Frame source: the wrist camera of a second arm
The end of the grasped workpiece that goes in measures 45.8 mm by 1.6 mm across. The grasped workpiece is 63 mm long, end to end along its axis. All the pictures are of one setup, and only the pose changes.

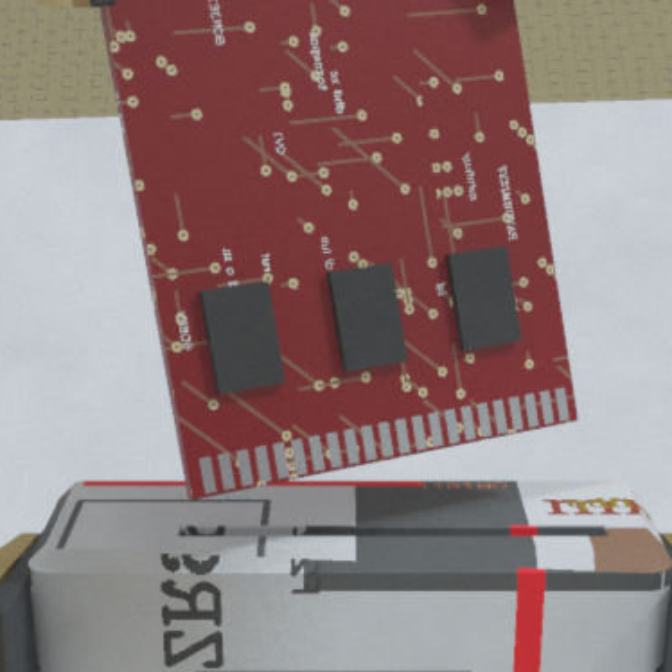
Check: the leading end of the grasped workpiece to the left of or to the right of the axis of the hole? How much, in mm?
0.0 mm
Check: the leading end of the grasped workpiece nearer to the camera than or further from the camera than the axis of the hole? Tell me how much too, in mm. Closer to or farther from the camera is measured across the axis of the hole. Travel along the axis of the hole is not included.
Further, 0.1 mm
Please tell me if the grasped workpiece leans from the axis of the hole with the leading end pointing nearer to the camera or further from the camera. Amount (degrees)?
Nearer, 16 degrees
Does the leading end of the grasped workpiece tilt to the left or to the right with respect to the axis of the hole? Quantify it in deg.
Right, 10 degrees
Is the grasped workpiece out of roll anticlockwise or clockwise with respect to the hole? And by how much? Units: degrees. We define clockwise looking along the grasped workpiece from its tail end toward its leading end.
Anticlockwise, 25 degrees
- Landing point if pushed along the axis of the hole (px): (392, 530)

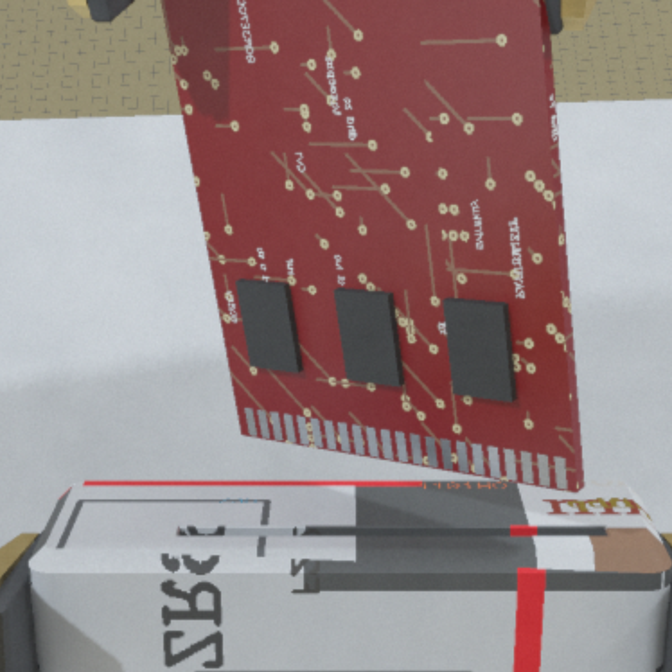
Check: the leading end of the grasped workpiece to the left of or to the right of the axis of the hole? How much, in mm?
Right, 0.7 mm
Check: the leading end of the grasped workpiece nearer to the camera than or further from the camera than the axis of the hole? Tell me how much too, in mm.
Further, 8.2 mm
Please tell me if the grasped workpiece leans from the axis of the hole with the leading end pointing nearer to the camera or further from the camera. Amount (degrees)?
Further, 4 degrees
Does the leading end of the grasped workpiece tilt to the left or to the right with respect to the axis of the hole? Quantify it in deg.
Right, 8 degrees
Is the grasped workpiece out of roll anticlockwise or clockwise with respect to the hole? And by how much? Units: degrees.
Clockwise, 36 degrees
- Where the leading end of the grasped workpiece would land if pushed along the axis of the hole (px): (399, 501)
